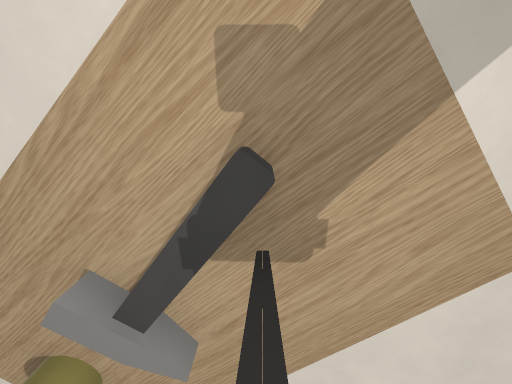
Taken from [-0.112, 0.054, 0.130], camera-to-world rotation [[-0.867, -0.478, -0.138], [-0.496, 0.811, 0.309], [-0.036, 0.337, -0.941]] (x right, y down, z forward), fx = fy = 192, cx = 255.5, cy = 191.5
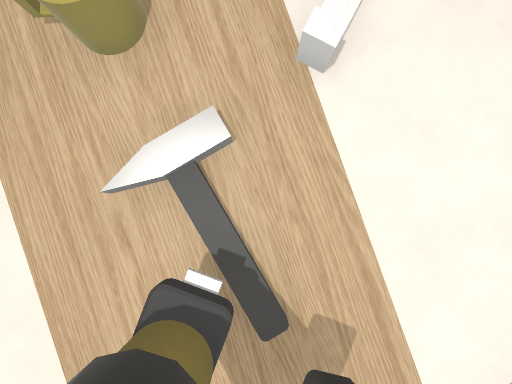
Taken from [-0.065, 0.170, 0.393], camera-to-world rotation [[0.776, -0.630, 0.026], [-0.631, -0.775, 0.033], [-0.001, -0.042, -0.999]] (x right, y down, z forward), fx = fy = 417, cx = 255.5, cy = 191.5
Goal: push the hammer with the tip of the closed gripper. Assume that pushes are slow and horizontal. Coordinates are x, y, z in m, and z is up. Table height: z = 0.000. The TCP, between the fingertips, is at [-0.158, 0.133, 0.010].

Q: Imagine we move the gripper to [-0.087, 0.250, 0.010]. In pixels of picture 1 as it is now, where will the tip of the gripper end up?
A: [126, 311]

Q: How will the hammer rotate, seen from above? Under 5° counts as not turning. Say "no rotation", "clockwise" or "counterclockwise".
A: counterclockwise
